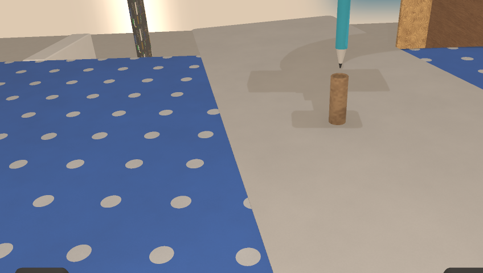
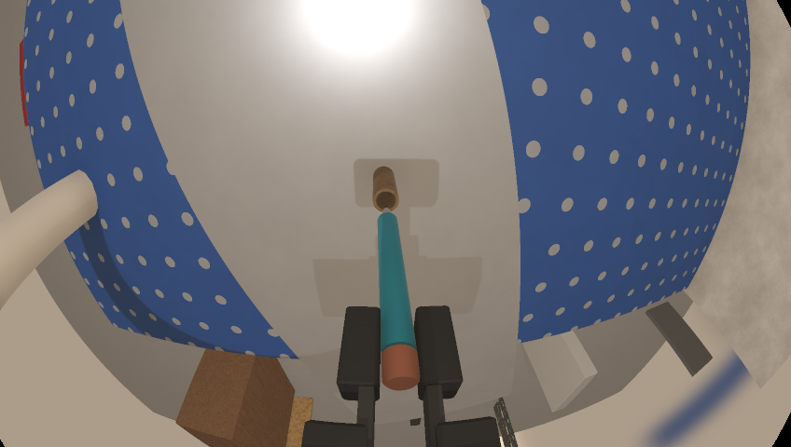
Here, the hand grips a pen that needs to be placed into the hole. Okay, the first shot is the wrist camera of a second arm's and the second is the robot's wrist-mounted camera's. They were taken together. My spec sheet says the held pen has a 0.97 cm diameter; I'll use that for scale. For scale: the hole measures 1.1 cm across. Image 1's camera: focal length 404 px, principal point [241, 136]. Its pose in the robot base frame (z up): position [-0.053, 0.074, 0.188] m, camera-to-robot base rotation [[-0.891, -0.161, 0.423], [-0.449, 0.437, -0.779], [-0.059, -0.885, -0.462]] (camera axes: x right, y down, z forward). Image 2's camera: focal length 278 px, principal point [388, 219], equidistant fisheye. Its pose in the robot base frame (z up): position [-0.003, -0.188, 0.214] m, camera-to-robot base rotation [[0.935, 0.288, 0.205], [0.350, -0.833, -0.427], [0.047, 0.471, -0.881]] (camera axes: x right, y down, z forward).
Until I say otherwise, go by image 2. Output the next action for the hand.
It's lined up and straight, so guide it straight in.
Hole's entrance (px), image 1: [339, 75]
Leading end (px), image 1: [340, 68]
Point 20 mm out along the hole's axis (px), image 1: [340, 52]
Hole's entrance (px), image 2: [385, 201]
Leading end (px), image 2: [386, 206]
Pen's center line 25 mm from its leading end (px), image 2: [388, 229]
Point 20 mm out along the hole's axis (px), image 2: [387, 217]
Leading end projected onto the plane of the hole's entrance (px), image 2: [385, 201]
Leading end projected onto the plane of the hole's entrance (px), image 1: [339, 75]
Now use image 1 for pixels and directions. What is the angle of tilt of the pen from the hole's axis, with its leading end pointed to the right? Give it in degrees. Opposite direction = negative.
0
